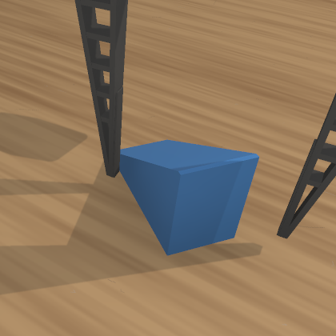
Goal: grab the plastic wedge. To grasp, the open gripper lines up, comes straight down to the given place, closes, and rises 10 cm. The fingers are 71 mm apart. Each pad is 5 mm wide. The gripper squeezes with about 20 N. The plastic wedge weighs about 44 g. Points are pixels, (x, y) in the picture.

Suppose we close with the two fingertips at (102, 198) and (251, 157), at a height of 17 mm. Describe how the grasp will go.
It's held firmly, and lifts cleanly.
